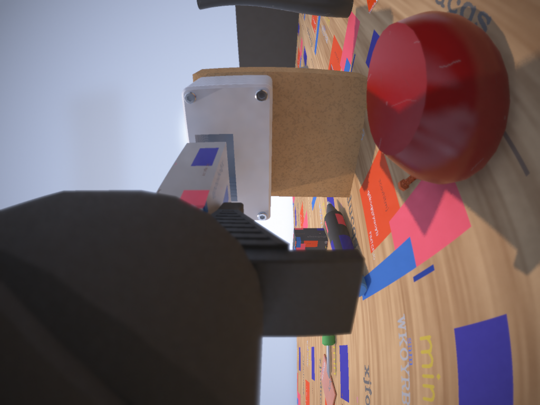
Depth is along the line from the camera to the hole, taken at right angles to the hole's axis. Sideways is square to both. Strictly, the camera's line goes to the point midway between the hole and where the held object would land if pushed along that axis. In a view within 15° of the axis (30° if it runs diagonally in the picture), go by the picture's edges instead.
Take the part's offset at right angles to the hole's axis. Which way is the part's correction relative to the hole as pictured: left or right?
Right
